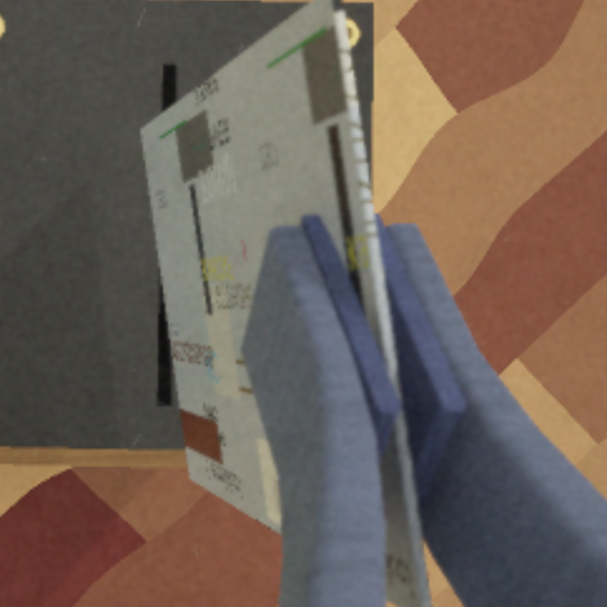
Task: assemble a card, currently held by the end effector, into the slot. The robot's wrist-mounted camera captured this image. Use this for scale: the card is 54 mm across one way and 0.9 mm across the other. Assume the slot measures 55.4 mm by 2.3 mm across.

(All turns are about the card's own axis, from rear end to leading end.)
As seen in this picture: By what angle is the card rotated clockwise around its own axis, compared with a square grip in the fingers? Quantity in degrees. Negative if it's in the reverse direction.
-6
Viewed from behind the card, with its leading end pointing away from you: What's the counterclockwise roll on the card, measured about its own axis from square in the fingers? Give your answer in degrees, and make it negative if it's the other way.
6
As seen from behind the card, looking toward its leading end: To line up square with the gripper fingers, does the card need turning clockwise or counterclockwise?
Clockwise
